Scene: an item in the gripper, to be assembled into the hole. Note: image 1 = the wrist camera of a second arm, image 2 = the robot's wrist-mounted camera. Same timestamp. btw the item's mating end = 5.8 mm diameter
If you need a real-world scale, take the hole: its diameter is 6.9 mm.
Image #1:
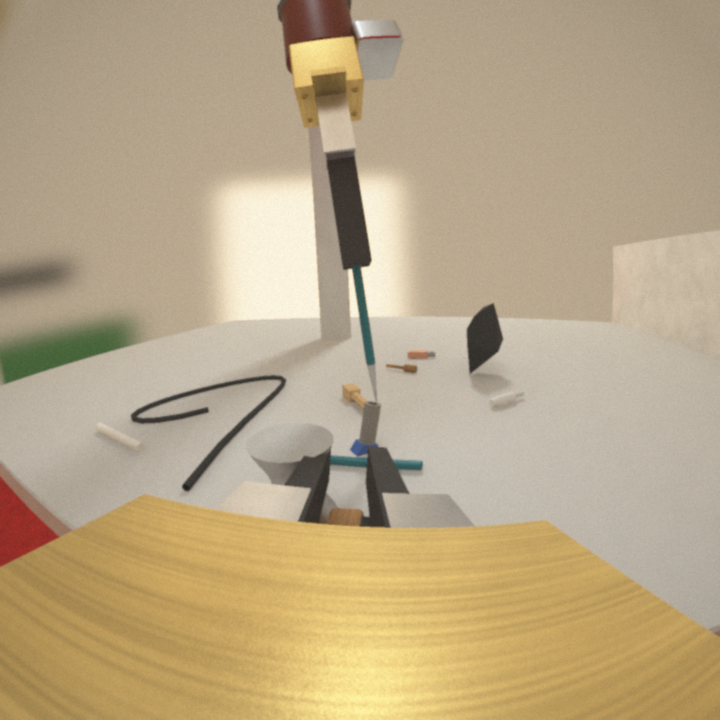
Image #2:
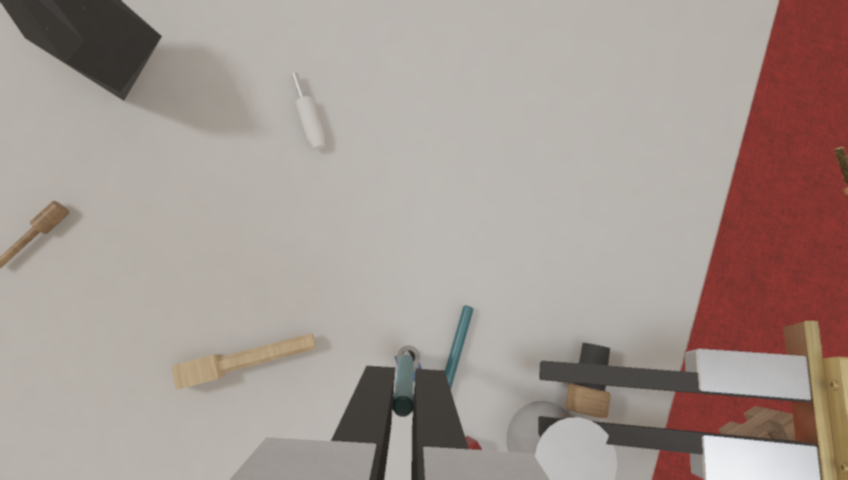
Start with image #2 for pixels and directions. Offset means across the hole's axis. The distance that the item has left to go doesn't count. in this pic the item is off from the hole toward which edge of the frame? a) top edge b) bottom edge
a
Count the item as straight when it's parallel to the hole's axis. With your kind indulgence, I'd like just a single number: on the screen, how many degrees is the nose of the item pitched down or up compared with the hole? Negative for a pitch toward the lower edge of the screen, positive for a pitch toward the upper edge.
+16°
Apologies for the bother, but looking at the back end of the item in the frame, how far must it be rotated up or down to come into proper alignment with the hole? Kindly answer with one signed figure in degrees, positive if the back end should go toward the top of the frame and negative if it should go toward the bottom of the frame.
+16°
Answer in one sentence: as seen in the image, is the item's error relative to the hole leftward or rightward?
Its error is leftward.
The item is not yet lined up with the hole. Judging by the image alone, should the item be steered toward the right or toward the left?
Toward the right
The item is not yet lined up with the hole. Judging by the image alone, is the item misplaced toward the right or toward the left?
Toward the left
